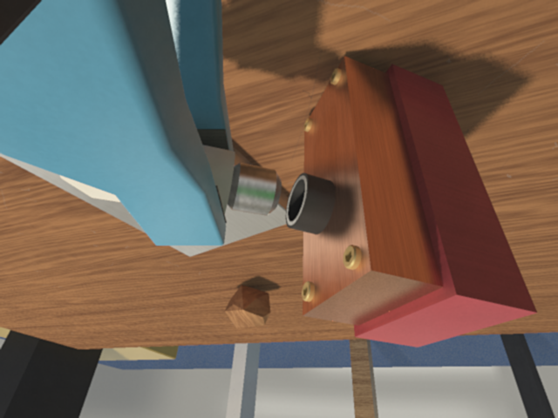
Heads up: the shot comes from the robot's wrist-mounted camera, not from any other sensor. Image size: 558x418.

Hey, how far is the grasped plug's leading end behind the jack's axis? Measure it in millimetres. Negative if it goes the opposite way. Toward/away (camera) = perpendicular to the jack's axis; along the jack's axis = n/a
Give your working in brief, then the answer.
Tip at (276,193), jack at (296,200)
Gap along the axis ≈ 7.8 mm
Pushed straight in, it lands at (301,200)
Its miss has a component of 5.1 px toward the viewer
Scale that way ≈ 1.02 px/mm
Offset = 5.1 / 1.02 = 5.0 mm
Final answer: -5.0

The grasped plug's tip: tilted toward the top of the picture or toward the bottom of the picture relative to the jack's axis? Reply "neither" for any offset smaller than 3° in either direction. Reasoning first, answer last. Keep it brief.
Tip at (276,193)
10 mm back along its center line: (242,187)
If it were straight, that would be at (243,184)
The difference has a component of 3.0 px toward the bottom of the picture
At about 3.57 px/mm, that's 3.0 / 3.57 = 0.8 mm
Its tail end leans asin(0.8 / 10) = 5° that way, so its tip points toward the top of the picture
Final answer: up
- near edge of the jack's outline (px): (303,202)
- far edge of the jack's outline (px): (290,198)
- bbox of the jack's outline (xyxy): [288, 179, 305, 221]
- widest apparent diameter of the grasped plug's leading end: 32 px
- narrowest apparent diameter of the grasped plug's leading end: 7 px
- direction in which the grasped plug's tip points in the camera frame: [0.96, 0.16, 0.24]
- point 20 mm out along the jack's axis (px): (233,183)
